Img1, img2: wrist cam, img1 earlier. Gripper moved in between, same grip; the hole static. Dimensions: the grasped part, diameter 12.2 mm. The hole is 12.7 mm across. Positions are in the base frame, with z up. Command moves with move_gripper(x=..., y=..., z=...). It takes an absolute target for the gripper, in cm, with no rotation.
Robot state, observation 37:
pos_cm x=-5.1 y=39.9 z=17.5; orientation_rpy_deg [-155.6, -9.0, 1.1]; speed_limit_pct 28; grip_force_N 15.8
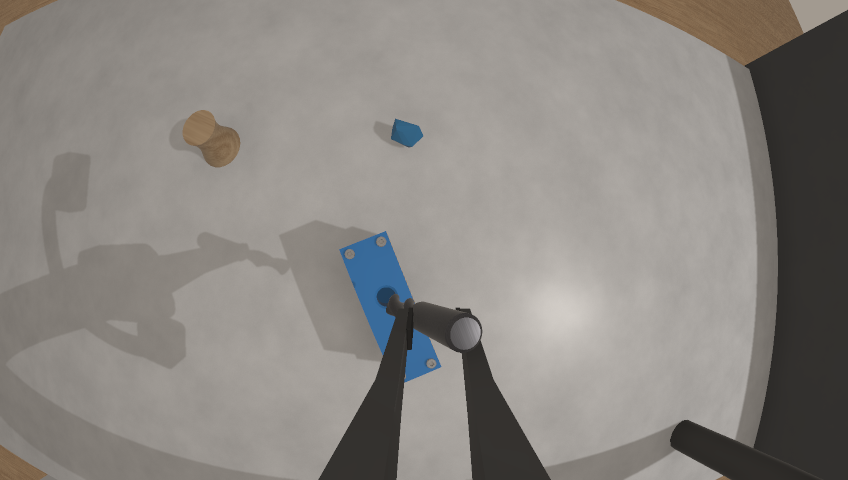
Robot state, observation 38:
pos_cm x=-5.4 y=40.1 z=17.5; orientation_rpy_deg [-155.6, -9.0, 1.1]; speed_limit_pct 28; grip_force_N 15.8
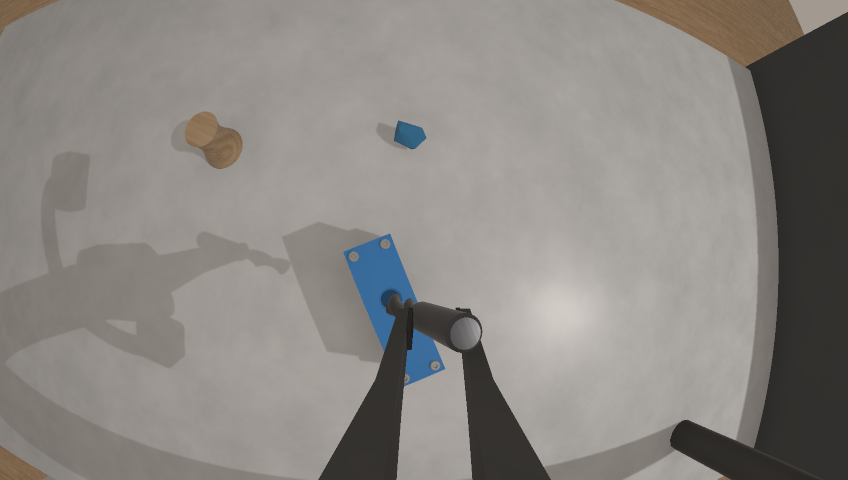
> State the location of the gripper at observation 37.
x=-5.1 y=39.9 z=17.5
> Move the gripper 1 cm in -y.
move_gripper(x=-5.4, y=39.1, z=17.5)
